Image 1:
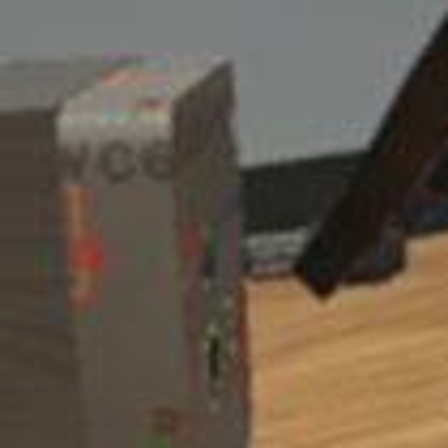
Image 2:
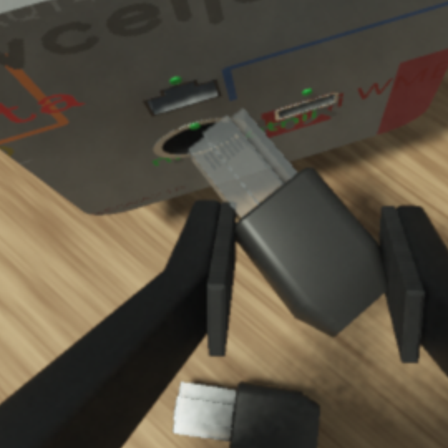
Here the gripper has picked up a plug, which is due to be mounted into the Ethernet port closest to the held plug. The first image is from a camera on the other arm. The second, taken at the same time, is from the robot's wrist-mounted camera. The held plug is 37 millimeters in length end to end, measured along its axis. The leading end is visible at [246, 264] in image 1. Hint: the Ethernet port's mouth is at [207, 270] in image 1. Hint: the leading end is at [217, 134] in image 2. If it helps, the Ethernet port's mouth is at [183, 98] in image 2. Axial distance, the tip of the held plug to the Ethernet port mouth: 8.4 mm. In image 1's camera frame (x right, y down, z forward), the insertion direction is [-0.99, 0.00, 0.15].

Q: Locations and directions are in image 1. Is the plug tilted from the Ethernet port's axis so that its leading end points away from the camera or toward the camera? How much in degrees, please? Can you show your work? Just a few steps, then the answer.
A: If it were straight, the plug would be seen about 81° from end-on
It's seen about 103° from end-on
Its rear end leans 103 - 81 = 22° away from the camera, so its leading end points toward the camera
Answer: Toward, 22°
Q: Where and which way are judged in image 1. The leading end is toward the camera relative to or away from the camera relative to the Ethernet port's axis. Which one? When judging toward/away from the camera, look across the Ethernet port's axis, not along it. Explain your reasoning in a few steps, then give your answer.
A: Image 1: leading end at [246, 264], Ethernet port at [207, 270]
Image 2: leading end at [217, 134], Ethernet port at [183, 98]
Let g be the gap along the axis, d the offset away from image 1's camera, and s the offset downward in image 1
s ≈ -1.2 mm
In image 1 it looks 8.9 mm out along the axis: 0.98 g + 0.17 d = 8.9
In image 2 it looks 3.9 mm across the axis (right is positive): 0.98 d - 0.2 s = 3.9
Solving: g = 8.4 mm, d = 3.7 mm
Answer: Away
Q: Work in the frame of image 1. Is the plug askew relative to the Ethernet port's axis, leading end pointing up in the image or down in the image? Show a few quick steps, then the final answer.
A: Leading end at [246, 264]
30 mm back along its center line: [372, 251]
If it were straight, that would be at [378, 262]
The difference has a component of 11.0 px up in the image
At about 4.42 px/mm, that's 11.0 / 4.42 = 2.5 mm
Its rear end leans asin(2.5 / 30) = 5° that way, so its leading end points down in the image
Answer: Down
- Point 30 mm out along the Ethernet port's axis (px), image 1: [340, 268]
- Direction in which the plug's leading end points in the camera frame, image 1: [-0.97, 0.13, -0.20]
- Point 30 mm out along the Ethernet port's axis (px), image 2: [229, 266]
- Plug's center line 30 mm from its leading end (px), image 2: [332, 277]
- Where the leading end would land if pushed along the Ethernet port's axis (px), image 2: [204, 91]
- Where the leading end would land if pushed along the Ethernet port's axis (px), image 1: [210, 265]
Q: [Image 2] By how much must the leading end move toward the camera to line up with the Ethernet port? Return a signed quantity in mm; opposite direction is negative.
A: -0.4
